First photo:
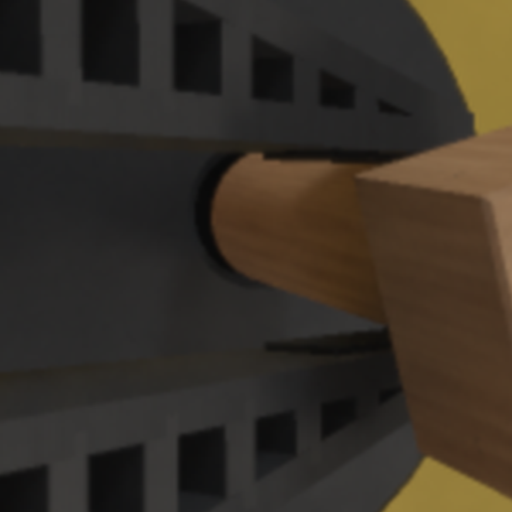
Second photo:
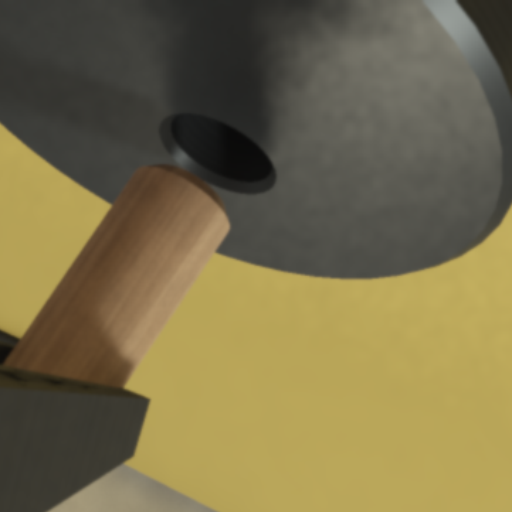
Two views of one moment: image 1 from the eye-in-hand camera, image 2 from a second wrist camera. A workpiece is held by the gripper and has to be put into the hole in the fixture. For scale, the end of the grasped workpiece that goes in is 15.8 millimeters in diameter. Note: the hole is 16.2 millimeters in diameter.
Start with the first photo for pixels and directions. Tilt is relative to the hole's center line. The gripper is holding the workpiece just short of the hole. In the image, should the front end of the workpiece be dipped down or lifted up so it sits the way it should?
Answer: down
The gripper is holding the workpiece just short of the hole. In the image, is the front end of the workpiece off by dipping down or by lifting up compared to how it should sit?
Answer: up
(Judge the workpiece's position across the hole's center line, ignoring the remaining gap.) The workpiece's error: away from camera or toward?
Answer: Toward the camera.
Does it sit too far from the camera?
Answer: No.
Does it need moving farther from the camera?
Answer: Yes.
